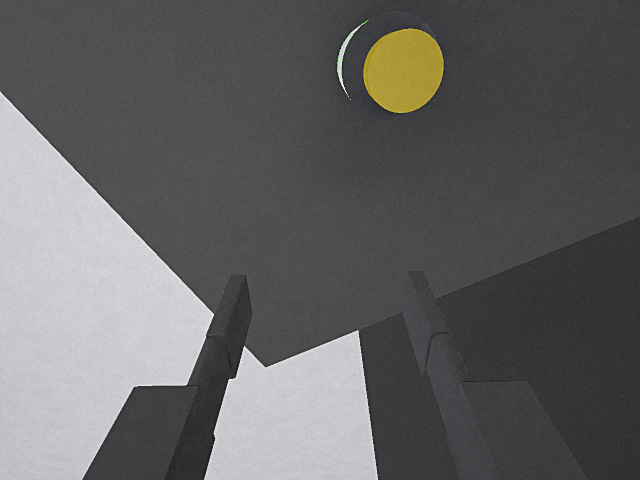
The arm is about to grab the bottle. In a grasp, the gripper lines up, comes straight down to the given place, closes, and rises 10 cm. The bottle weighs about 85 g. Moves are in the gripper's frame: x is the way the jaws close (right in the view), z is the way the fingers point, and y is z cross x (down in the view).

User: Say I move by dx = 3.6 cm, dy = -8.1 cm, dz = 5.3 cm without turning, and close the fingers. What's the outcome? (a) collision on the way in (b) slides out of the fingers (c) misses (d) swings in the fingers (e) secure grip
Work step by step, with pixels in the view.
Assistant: Open fingertips: (331, 65) and (479, 60)
Their height above the table: 7.4 cm
Way in: clear.
The fingers overlap it by 2.3 cm from their tips.
Width at the pads: 3.4 cm
Once gripped, the pads press on it about 30° from head-on.
Weight: about 85 g
Center of mass: (382, 67), 0.3 cm horizontally from the middle of where it's gripped
The pads can hold that.
Answer: e
